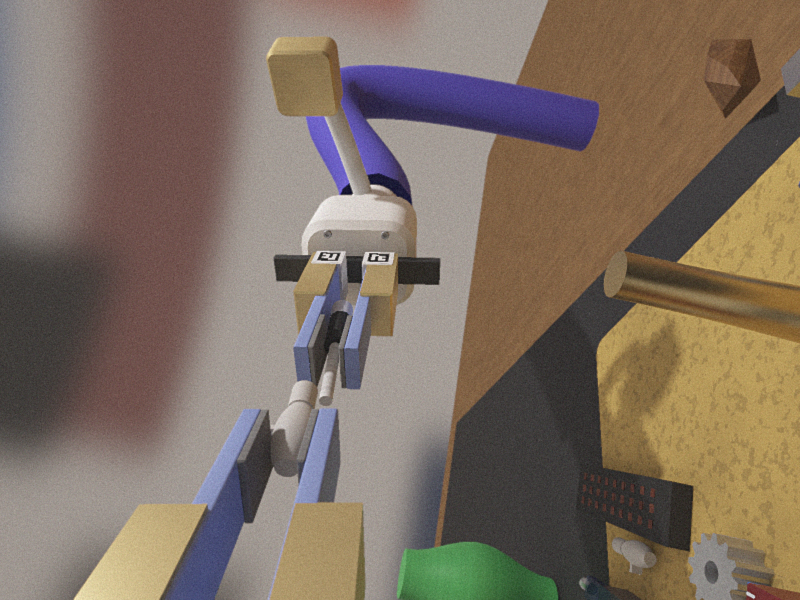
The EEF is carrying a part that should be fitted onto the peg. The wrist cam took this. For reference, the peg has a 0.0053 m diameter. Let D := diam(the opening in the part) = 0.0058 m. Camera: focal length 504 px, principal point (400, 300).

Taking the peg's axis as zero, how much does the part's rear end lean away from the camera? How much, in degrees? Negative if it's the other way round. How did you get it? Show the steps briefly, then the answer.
If it were straight, the part would be seen about 40° from end-on
It's seen about 39° from end-on
Its rear end leans 40 - 39 = 1° closer to the camera, so its leading end points farther from the camera
So: -1
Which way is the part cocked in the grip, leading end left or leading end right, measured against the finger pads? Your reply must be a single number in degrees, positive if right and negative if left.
0
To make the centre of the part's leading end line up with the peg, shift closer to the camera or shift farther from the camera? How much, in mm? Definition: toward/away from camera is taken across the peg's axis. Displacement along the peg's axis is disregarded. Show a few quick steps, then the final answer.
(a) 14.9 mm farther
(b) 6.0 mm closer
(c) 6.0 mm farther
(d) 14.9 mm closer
Leading end at (305, 390), peg at (325, 401)
Gap along the axis ≈ 3.0 mm
Pushed straight on, it lands at (306, 385)
Its miss has a component of 11.9 px closer to the camera
Scale that way ≈ 2.0 px/mm
Offset = 11.9 / 2.0 = 6.0 mm
So: c
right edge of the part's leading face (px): (318, 392)
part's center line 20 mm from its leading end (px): (296, 425)
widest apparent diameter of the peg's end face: 13 px
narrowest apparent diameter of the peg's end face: 10 px
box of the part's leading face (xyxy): [292, 380, 318, 400]
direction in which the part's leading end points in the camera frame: [-0.02, -0.47, 0.89]
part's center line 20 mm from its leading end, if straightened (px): (296, 426)
